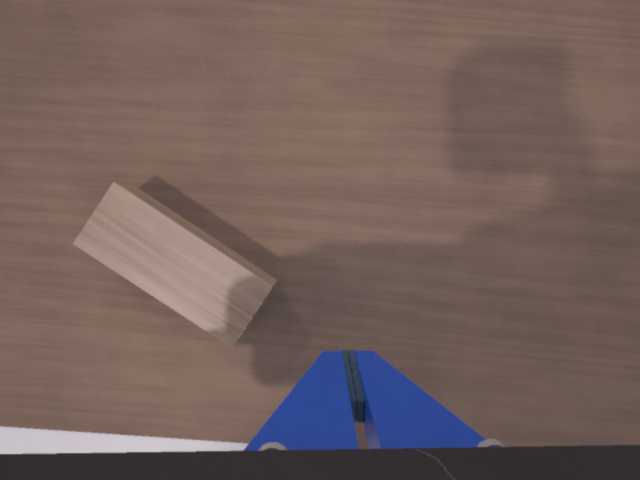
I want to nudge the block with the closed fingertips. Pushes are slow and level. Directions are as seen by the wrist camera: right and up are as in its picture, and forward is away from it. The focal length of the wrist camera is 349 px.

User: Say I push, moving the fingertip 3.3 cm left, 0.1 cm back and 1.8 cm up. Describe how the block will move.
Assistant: It slides along with almost no turn.
